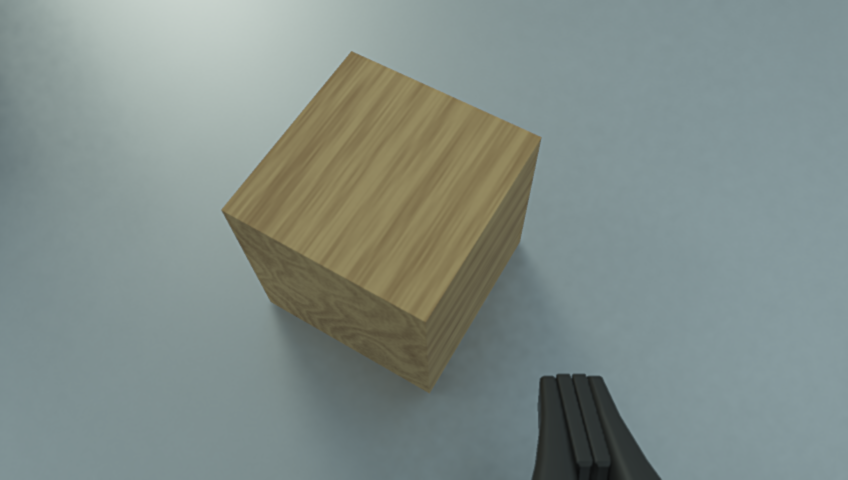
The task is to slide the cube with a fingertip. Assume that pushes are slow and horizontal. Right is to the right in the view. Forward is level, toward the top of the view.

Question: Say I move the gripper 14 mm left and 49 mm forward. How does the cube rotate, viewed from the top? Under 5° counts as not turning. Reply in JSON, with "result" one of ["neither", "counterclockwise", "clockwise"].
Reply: {"result": "counterclockwise"}
